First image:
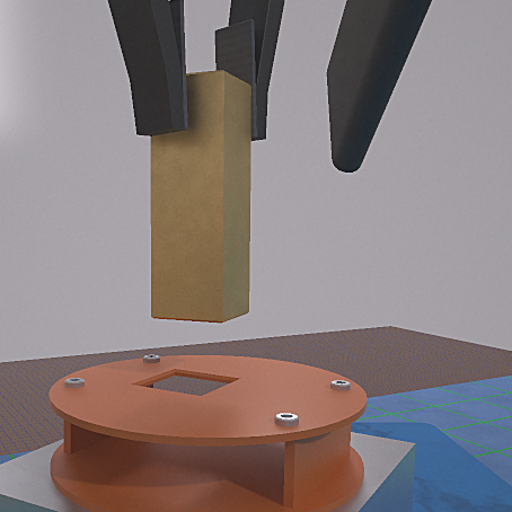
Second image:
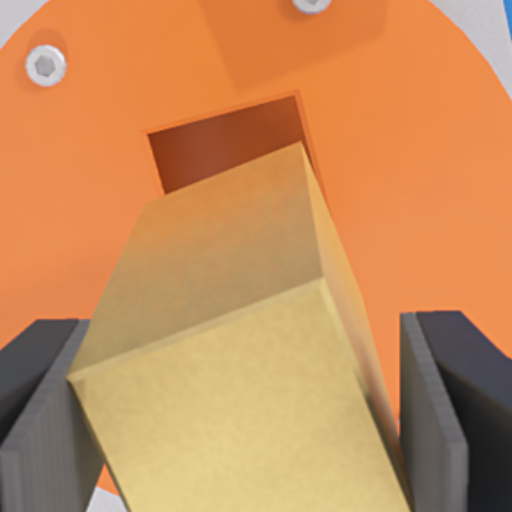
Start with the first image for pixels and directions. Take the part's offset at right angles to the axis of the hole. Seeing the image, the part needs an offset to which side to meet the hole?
The left

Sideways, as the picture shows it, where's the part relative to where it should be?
Too far right

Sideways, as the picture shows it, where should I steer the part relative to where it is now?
Further left

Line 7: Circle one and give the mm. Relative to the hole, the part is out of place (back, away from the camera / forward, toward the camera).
Forward, toward the camera, 1 mm

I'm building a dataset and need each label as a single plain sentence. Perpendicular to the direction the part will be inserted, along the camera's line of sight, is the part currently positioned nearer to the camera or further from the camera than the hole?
It is positioned nearer to the camera.

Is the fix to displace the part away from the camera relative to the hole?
Yes
